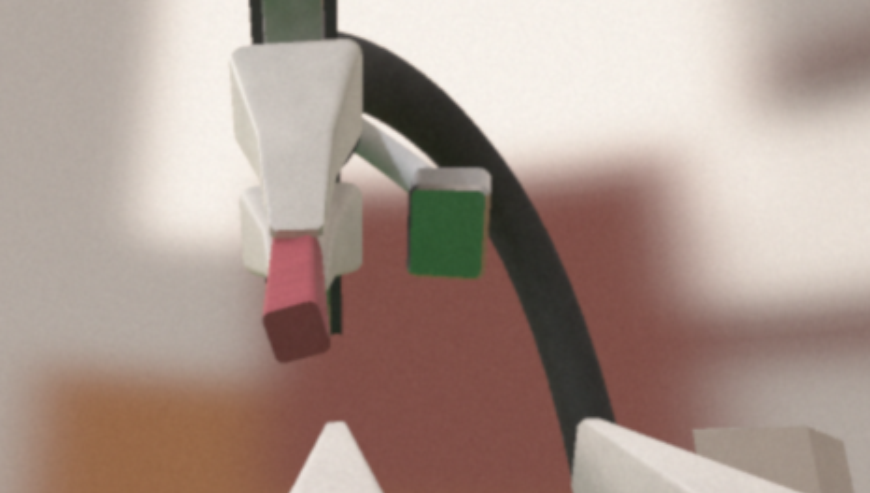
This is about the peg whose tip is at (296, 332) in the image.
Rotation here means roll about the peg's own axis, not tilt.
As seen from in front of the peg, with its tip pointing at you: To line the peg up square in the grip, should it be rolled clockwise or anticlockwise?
clockwise

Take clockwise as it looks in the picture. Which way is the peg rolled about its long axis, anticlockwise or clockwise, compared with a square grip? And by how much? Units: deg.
anticlockwise, 16 deg

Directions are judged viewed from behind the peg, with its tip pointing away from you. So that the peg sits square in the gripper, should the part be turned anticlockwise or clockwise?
anticlockwise

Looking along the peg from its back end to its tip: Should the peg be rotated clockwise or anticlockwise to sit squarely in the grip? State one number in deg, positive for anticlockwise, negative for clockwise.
16
